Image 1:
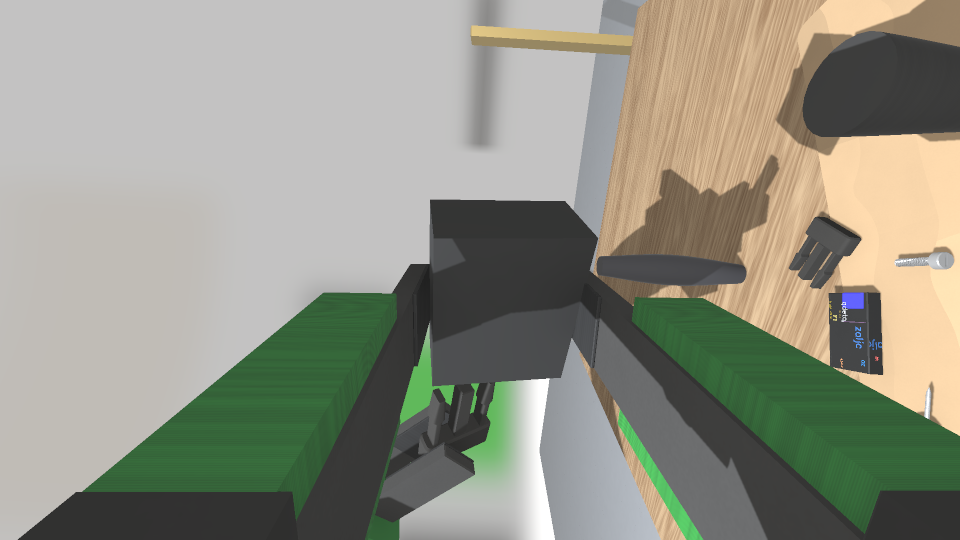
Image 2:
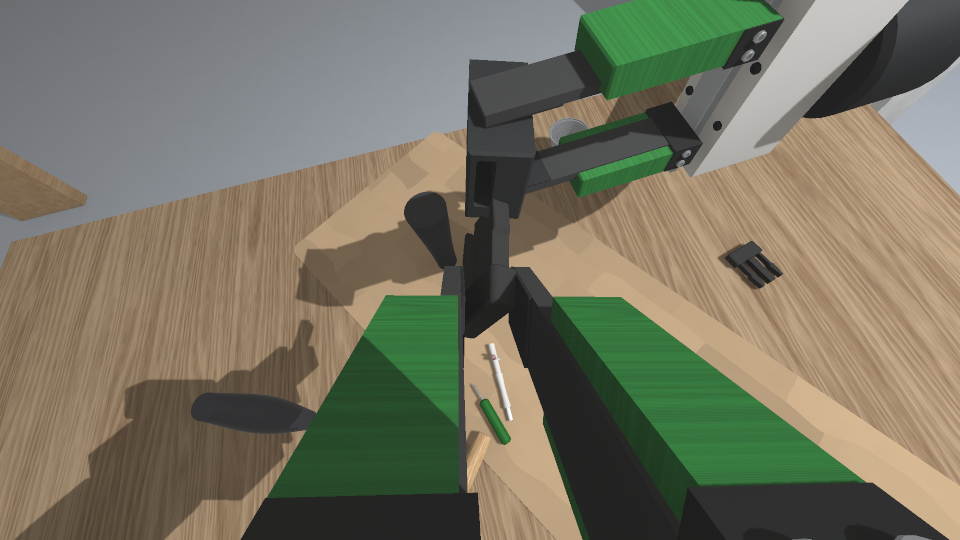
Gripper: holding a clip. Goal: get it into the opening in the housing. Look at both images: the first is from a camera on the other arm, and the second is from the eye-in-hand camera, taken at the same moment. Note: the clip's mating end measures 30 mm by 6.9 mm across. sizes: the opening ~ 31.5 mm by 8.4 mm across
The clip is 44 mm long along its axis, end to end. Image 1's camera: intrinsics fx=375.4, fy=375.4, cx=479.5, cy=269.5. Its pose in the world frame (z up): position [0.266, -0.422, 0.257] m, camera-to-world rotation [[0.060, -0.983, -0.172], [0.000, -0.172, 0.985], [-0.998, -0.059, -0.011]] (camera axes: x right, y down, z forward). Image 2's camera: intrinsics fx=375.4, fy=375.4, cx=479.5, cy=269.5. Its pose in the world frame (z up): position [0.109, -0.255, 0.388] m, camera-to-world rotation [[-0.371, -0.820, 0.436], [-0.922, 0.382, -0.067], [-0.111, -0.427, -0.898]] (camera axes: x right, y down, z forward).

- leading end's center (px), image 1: (464, 386)
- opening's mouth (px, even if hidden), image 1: (481, 346)
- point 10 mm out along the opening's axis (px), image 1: (479, 364)
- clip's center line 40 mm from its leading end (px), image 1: (454, 441)
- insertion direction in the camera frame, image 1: [0.07, -0.85, -0.53]
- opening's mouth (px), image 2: (484, 186)
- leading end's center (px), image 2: (485, 221)
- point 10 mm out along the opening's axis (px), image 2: (484, 204)
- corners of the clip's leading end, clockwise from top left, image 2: (492, 198), (509, 204), (478, 240), (464, 236)
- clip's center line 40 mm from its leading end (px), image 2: (482, 311)
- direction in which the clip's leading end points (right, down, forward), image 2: [0.03, -0.86, 0.51]
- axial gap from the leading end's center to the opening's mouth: 22.4 mm
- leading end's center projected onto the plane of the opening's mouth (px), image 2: (485, 178)
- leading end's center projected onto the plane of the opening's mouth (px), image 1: (467, 346)
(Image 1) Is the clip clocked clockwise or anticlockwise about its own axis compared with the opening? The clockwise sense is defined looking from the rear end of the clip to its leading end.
clockwise
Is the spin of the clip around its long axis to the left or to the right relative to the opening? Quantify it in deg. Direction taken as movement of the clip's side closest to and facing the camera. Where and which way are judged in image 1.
right, 22°
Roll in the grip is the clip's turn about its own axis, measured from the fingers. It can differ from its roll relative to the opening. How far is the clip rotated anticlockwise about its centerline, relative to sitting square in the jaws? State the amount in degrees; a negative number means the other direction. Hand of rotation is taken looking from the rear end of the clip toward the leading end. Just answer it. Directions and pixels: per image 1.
-22
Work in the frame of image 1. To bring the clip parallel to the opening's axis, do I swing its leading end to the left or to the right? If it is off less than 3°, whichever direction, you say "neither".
left
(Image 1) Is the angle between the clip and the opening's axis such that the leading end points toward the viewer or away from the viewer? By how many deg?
toward, 1°
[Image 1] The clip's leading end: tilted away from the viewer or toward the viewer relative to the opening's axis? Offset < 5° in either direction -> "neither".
neither
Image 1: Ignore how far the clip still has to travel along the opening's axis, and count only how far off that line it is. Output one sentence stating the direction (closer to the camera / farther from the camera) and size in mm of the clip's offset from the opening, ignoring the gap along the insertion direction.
The clip is 1.1 mm closer to the camera.
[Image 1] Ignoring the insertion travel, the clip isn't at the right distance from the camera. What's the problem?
It's too close to the camera.
